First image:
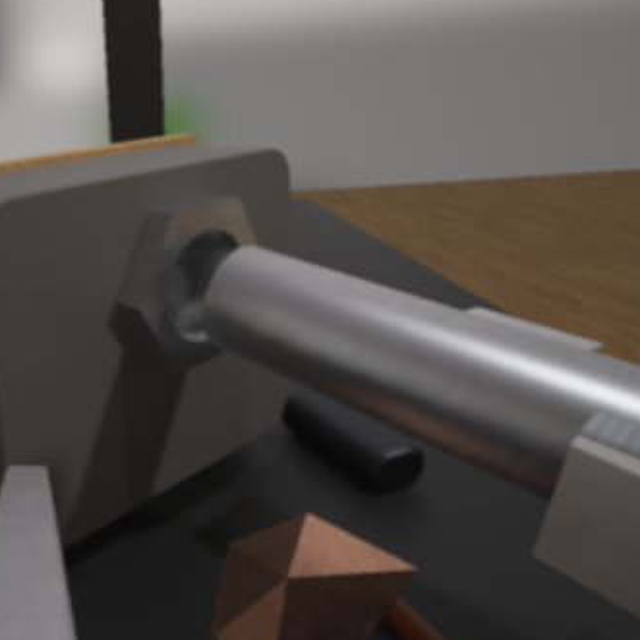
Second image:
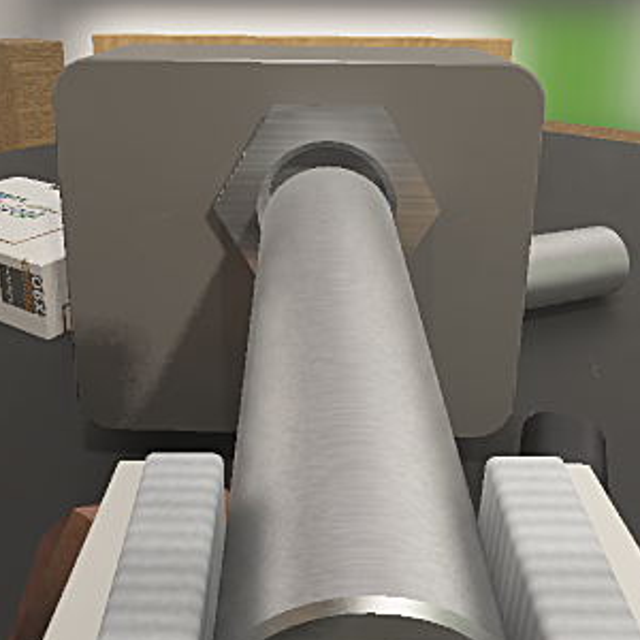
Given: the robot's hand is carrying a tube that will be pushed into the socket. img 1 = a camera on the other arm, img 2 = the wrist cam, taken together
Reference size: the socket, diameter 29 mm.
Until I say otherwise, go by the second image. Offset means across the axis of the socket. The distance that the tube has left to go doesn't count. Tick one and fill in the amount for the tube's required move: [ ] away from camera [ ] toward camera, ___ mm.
Toward camera, 1 mm
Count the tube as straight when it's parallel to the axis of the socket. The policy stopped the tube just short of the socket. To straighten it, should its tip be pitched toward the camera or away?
Its tip should be pitched away from the camera.
